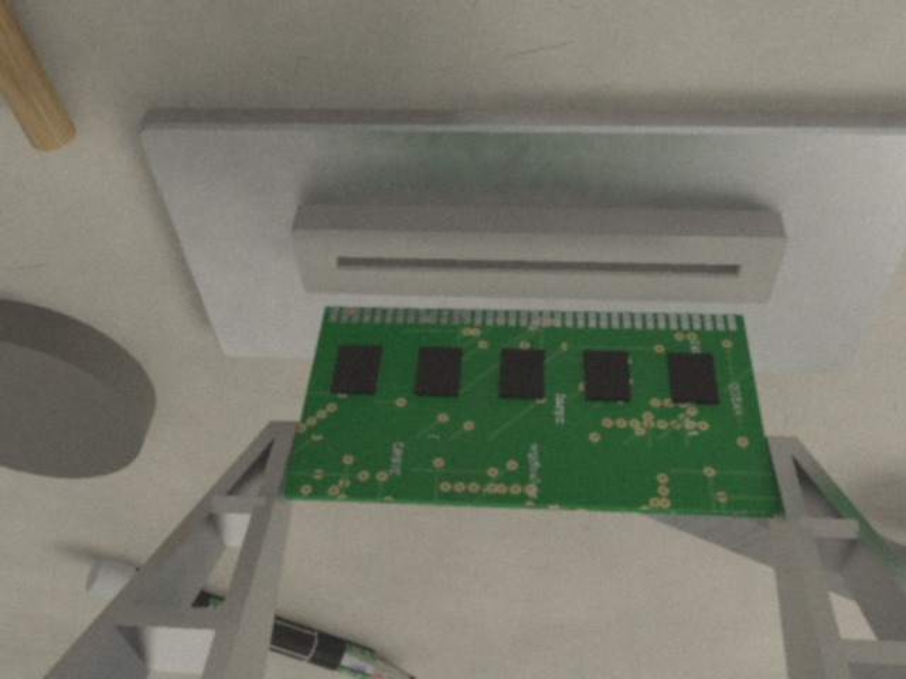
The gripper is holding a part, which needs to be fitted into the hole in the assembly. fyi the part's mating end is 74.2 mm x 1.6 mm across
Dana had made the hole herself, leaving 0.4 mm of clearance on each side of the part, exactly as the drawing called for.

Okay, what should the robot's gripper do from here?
It's lined up and straight, so push it straight in.
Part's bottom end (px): (530, 312)
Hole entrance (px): (532, 267)
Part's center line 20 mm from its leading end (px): (527, 402)
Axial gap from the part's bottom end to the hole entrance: 12 mm
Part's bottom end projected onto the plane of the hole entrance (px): (531, 266)
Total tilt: 0.4°
